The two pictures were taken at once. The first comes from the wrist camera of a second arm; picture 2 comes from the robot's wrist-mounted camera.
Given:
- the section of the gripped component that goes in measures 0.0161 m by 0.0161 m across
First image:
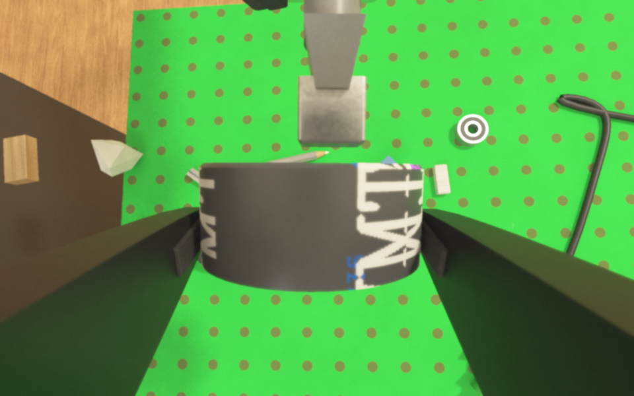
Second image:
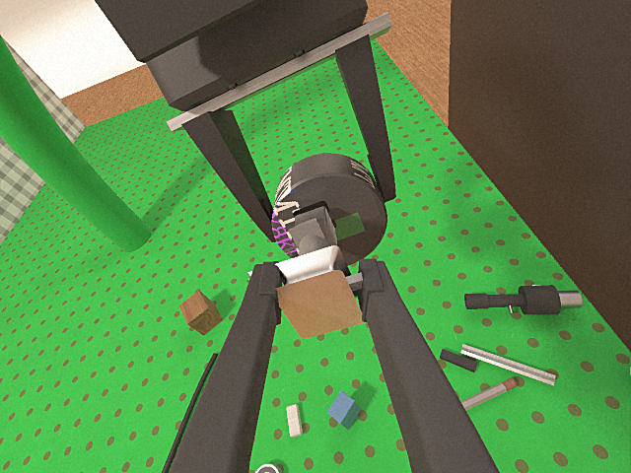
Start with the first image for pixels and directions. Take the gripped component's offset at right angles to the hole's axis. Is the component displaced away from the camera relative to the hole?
No

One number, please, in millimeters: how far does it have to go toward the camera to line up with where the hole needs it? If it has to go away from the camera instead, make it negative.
-1.3 mm

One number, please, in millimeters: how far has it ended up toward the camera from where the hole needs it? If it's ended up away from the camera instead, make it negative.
+1.3 mm
